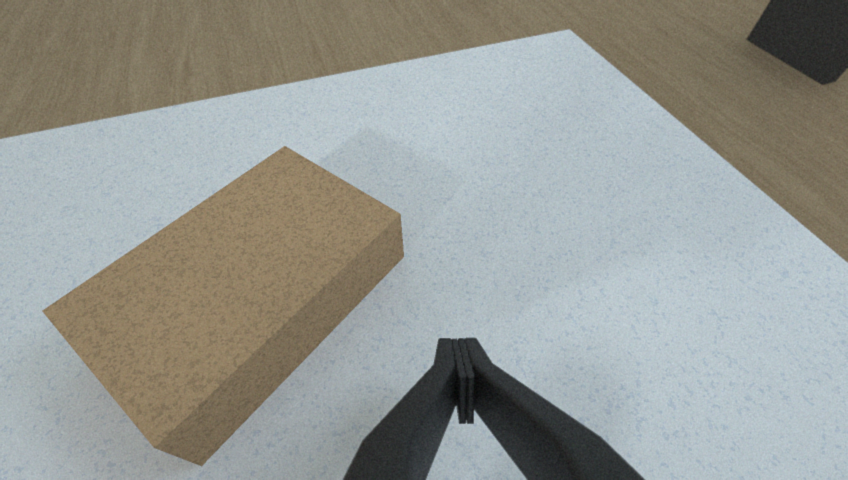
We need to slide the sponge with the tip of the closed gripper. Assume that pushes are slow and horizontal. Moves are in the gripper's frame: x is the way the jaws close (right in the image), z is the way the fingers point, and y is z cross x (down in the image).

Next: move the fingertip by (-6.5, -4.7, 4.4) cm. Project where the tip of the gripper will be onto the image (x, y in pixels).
(294, 209)

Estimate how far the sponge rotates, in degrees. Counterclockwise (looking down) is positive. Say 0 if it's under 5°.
35
